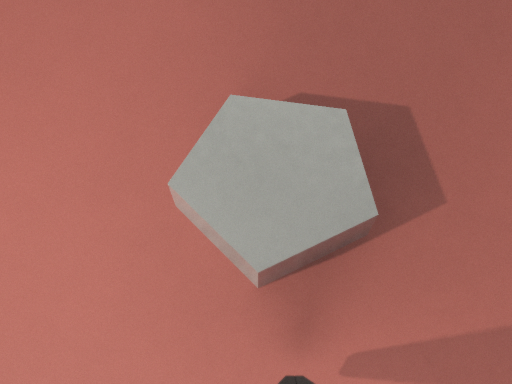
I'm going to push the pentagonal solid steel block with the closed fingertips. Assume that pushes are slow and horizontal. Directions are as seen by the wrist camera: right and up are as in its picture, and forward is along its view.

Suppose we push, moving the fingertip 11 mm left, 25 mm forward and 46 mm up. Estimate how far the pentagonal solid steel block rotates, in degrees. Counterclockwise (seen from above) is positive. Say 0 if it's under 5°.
-14
